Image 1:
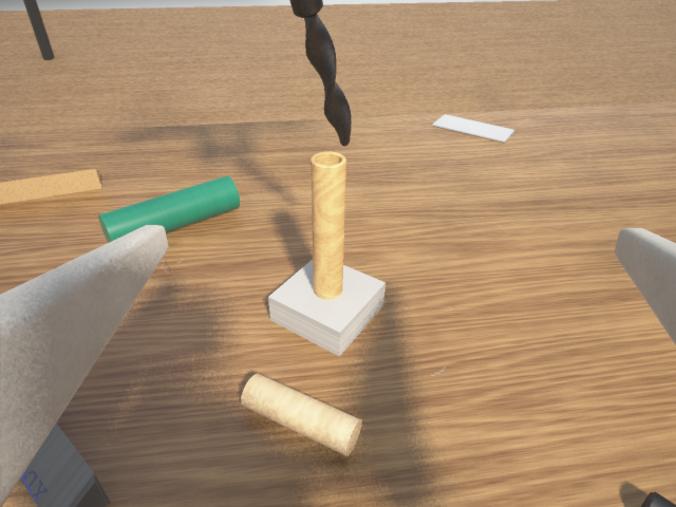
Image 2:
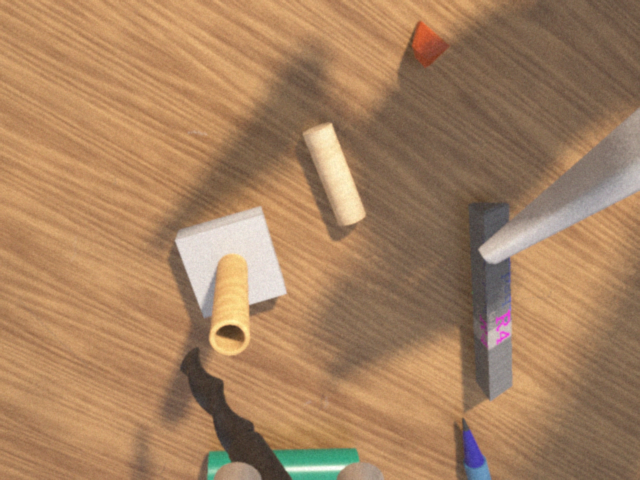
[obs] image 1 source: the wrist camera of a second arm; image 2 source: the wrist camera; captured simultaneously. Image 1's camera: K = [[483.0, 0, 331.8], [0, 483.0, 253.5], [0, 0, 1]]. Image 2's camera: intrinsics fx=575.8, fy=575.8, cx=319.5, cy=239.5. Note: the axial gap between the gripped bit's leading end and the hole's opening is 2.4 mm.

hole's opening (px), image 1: [328, 158]
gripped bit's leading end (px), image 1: [344, 138]
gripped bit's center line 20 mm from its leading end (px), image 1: [331, 91]
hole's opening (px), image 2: [229, 338]
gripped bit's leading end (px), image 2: [190, 359]
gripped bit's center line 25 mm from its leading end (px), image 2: [215, 400]
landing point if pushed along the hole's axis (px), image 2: [190, 355]
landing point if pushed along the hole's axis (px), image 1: [344, 144]

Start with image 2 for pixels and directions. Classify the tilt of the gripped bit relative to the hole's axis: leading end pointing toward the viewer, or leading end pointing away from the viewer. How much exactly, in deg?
away, 5°

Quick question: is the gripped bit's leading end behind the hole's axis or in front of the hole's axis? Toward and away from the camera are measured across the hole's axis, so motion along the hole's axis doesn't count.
behind

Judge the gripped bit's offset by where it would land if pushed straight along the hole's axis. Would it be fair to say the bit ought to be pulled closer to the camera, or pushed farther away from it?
pulled

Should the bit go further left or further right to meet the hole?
right

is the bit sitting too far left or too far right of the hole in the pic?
too far left

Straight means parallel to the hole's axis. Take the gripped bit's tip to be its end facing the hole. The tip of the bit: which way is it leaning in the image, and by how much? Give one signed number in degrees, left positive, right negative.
20°

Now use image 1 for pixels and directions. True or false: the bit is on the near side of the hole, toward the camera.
False
